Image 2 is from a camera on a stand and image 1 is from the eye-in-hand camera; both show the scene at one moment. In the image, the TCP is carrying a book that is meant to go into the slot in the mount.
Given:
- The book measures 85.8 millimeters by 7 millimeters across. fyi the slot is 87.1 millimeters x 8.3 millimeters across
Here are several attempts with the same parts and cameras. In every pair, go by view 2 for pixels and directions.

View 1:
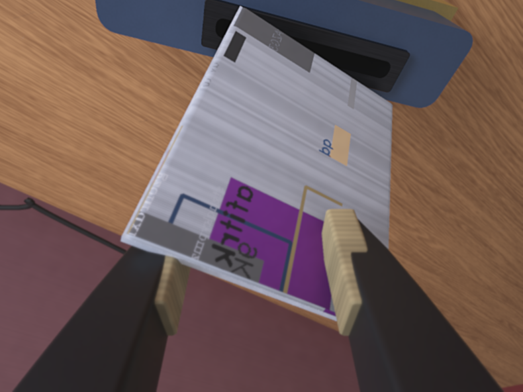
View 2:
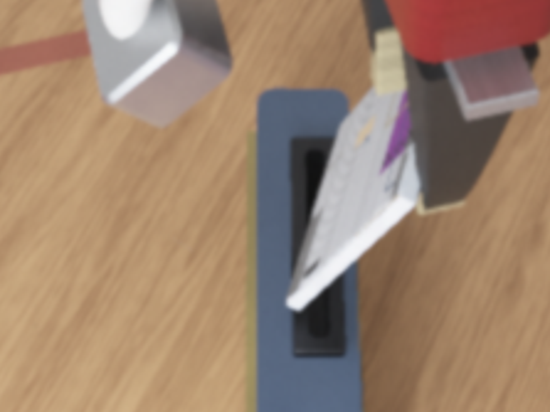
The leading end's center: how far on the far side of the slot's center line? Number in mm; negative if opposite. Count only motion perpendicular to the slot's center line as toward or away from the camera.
7.2
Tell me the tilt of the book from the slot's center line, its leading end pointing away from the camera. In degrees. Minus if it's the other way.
6.2
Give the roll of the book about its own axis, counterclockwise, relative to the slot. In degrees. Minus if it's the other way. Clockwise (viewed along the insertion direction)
-15.9
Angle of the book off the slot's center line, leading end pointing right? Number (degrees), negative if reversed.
-18.8
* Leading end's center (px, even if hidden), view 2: (322,212)
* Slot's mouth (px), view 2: (317,239)
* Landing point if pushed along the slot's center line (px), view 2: (320,224)
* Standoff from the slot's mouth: 9.4 mm

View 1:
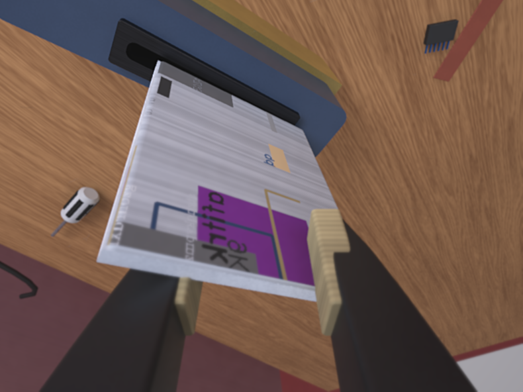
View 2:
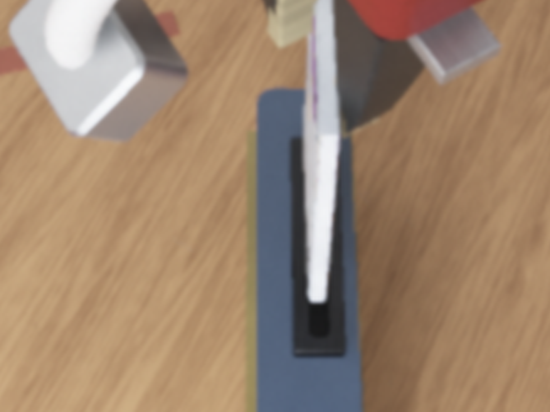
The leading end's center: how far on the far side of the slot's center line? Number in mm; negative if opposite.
13.3
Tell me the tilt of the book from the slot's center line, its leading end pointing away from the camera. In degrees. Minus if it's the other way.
-2.2
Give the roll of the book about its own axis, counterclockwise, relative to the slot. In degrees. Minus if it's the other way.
0.1
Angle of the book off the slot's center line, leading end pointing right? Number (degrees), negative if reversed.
0.3
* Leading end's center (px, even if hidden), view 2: (314,207)
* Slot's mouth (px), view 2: (317,239)
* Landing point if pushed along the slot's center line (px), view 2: (314,210)
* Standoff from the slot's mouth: 2.5 mm

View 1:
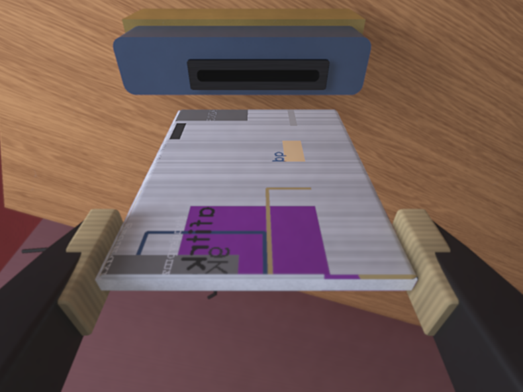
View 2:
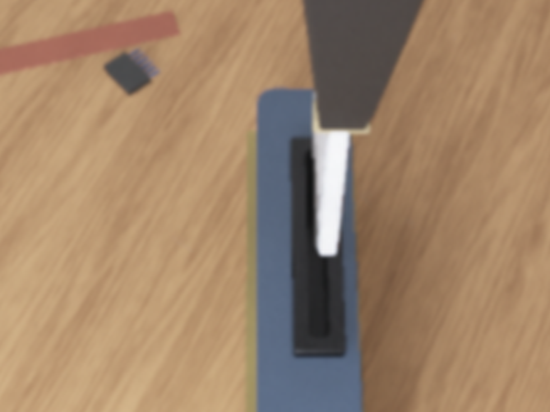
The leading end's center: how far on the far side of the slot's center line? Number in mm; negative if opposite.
0.0
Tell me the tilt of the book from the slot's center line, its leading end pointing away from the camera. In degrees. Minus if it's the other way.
0.0
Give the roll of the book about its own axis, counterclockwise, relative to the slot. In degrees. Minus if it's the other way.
0.0
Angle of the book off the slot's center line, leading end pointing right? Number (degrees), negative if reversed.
0.0
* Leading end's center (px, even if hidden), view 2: (324,149)
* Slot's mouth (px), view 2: (317,239)
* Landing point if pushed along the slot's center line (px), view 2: (317,239)
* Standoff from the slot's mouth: 64.9 mm

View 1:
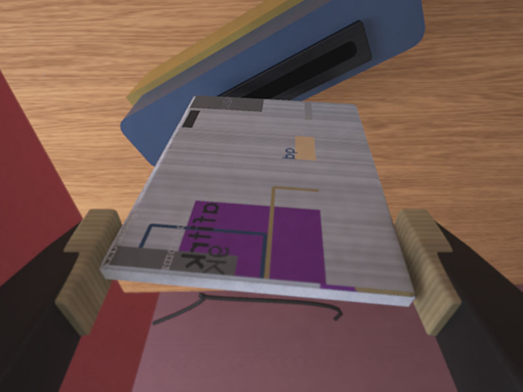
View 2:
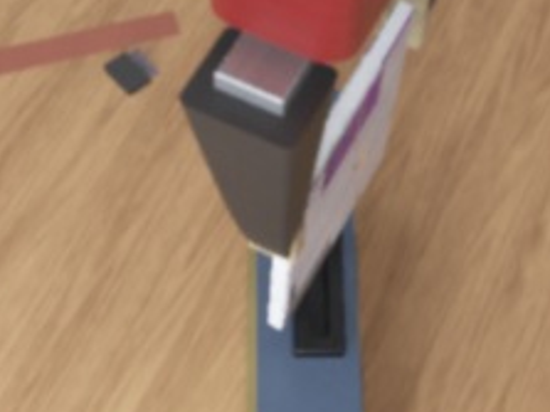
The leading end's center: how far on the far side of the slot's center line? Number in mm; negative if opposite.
-4.7
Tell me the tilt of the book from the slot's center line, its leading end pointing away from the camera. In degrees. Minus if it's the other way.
6.3
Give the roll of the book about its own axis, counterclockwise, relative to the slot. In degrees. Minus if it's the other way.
-28.7
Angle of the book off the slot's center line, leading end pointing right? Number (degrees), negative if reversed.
-1.5
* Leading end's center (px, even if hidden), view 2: (327,234)
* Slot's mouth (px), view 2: (317,239)
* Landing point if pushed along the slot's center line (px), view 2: (326,250)
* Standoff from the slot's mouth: 12.6 mm

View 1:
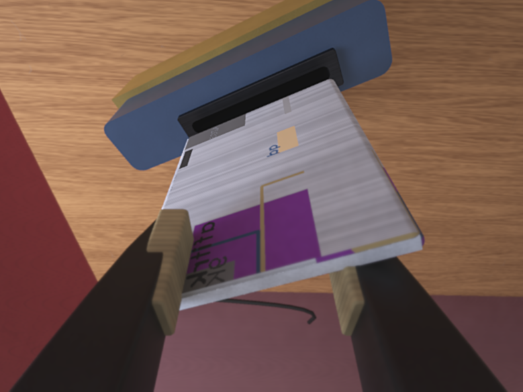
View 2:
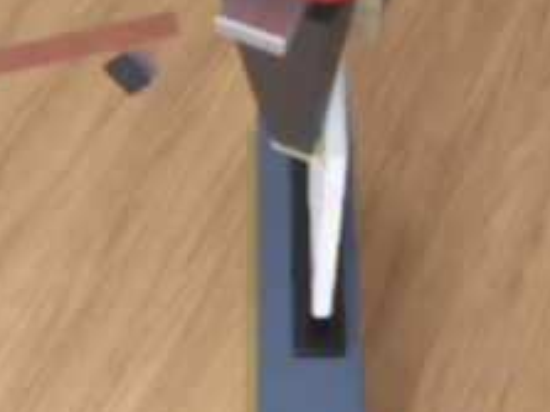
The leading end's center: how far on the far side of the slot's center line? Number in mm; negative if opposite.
0.2
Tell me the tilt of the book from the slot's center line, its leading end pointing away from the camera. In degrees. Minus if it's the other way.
0.1
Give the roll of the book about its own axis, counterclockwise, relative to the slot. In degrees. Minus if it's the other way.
0.0
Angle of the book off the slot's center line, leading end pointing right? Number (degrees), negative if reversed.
0.0
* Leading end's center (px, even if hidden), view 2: (319,216)
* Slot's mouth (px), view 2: (317,239)
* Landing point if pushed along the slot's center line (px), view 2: (317,239)
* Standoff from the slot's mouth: 17.4 mm

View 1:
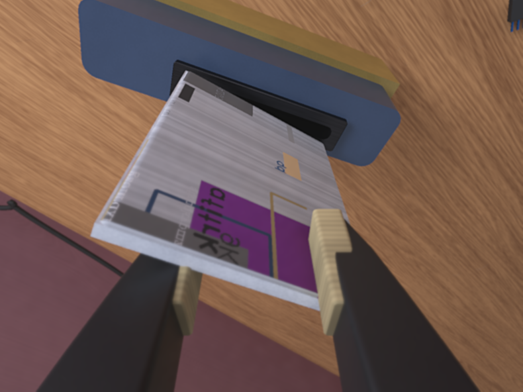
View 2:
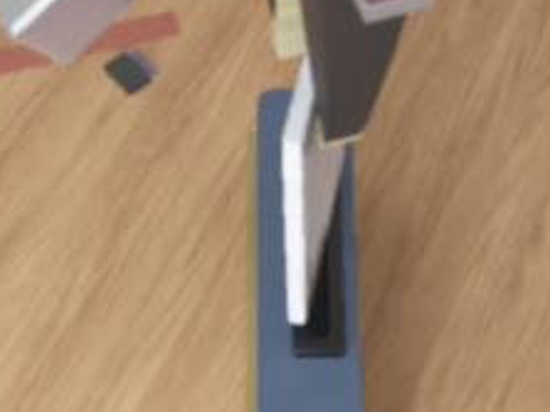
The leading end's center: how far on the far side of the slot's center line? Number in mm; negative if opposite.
0.6
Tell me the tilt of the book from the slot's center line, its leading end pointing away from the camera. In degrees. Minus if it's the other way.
-5.0
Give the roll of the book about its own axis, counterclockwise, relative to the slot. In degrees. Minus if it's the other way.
-12.0
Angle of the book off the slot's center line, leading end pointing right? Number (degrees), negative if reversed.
2.8
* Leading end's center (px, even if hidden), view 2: (317,231)
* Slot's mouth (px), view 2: (317,239)
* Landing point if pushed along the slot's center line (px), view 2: (317,238)
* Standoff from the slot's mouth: 5.6 mm
